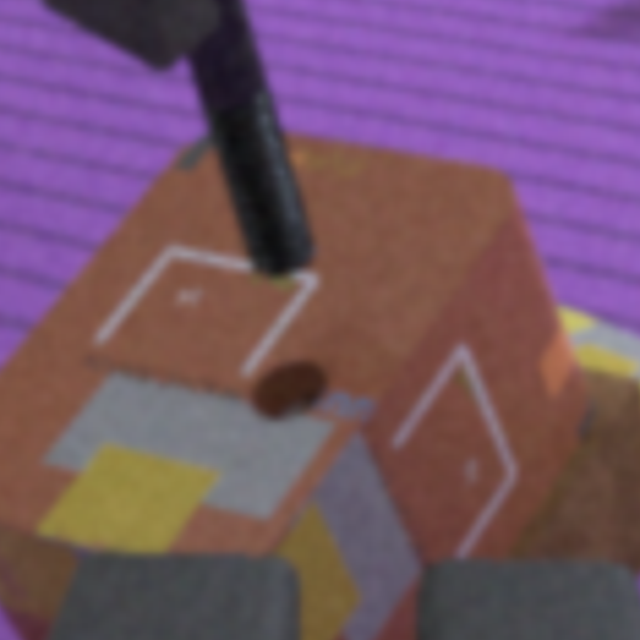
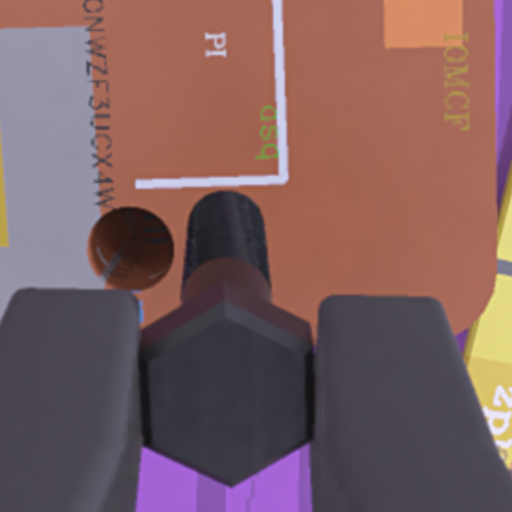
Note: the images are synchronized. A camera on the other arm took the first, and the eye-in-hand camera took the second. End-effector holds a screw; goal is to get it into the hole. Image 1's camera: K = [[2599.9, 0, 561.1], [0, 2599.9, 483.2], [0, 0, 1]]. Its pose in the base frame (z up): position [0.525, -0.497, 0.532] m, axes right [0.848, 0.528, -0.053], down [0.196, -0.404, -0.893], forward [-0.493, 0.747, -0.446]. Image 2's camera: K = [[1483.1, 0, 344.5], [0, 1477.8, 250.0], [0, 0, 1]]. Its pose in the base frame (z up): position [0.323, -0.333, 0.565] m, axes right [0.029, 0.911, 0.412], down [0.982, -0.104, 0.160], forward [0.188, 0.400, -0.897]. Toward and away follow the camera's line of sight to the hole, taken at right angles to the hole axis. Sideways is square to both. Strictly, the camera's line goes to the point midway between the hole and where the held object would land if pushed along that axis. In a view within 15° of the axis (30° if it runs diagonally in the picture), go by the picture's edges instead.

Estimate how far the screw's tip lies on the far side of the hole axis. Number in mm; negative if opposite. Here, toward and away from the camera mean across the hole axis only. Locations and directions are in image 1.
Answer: 10.1
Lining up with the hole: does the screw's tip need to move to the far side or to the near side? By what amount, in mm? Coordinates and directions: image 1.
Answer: 10.1 mm to the near side
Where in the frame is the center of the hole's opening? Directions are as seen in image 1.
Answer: [289, 390]
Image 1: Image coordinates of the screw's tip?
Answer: [283, 256]
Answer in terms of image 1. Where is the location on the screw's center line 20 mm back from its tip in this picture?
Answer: [242, 118]
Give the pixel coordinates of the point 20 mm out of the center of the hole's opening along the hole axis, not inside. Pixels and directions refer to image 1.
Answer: [228, 262]
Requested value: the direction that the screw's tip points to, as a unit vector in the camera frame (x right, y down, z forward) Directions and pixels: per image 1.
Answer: [0.15, 0.68, 0.72]
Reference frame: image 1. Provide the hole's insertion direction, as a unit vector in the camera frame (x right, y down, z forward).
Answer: [0.26, 0.66, 0.70]
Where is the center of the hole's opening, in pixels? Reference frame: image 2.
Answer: [130, 249]
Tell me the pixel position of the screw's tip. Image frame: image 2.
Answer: [225, 226]
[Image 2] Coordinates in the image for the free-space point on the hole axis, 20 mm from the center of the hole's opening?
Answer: [105, 288]
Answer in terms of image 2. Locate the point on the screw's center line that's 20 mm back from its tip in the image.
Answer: [226, 285]
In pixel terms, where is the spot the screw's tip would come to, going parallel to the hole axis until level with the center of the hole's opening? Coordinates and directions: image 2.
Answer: [230, 210]
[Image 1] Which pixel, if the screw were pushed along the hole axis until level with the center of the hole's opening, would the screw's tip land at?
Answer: [311, 317]
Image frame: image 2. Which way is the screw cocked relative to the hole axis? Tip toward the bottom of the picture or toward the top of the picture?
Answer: up
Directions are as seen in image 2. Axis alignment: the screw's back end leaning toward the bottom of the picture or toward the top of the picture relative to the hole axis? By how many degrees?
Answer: 5° down
